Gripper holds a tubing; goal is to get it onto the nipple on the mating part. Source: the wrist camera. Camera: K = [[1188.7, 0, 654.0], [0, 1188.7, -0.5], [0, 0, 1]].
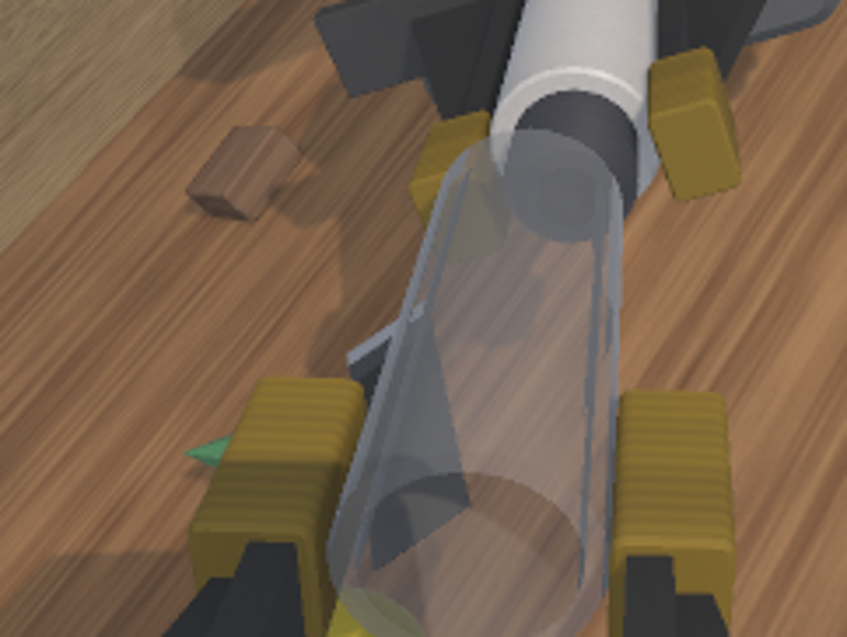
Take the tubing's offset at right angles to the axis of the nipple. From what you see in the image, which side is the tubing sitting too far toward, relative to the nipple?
The left
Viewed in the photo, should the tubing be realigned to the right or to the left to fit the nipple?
Right
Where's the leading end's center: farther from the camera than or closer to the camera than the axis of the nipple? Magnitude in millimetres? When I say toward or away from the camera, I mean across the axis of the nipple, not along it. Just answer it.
2.6 mm closer
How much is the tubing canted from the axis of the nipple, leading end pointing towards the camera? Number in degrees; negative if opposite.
-2
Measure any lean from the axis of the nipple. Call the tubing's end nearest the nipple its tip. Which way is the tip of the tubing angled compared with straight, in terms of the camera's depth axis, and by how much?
Away from the camera, 2°
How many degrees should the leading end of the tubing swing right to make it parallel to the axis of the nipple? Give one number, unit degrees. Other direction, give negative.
1
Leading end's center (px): (531, 210)
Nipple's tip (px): (568, 197)
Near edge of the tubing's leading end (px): (543, 128)
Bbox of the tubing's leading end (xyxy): [438, 127, 623, 288]
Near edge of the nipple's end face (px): (576, 150)
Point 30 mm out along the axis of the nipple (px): (547, 351)
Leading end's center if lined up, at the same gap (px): (563, 233)
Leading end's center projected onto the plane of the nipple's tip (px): (537, 174)
